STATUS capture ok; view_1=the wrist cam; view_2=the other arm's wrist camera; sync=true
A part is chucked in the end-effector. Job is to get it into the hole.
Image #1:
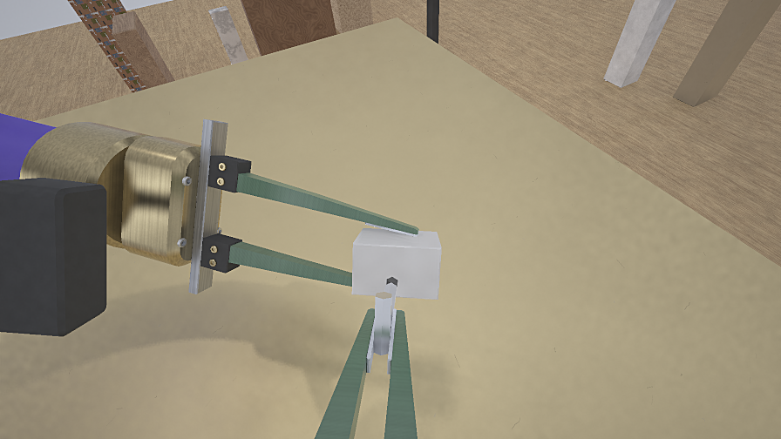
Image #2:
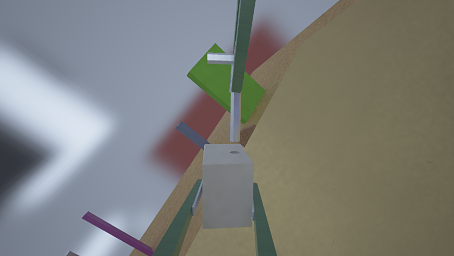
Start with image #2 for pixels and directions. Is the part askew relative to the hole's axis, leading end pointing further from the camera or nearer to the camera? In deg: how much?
0°
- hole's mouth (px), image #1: x=391, y=282
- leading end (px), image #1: x=390, y=288
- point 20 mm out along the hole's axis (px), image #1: x=388, y=301
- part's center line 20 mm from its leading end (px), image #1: x=387, y=308
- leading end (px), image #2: x=235, y=141
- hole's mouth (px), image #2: x=234, y=152
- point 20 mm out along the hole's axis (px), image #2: x=235, y=117
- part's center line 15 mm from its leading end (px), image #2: x=235, y=114
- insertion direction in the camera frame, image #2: [-0.02, 0.99, 0.14]
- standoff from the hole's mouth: 6.4 mm
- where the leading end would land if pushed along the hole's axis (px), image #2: x=234, y=152
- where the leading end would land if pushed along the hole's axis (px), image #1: x=391, y=282
